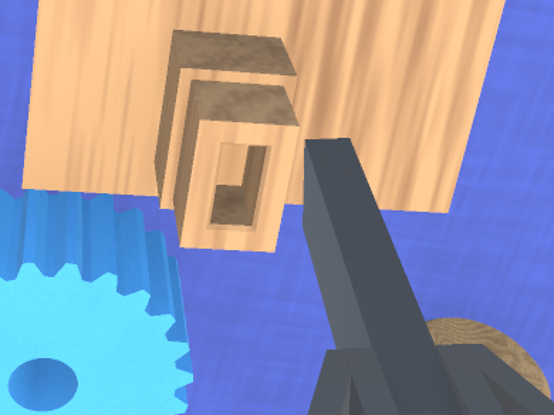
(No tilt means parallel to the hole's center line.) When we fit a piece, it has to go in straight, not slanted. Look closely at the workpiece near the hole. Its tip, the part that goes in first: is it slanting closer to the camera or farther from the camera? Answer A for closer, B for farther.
B
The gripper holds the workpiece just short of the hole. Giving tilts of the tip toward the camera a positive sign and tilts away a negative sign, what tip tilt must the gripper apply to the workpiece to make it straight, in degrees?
+3°
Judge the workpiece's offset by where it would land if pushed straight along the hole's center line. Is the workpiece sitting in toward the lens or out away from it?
in
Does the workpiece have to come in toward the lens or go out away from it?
out
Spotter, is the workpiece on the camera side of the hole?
Yes
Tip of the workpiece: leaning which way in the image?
Right
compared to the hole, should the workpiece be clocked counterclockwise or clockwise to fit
clockwise
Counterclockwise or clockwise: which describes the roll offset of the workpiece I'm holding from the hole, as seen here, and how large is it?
Counterclockwise, 9°.
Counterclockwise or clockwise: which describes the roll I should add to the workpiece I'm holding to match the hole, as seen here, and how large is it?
Clockwise, 9°.
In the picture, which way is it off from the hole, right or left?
right
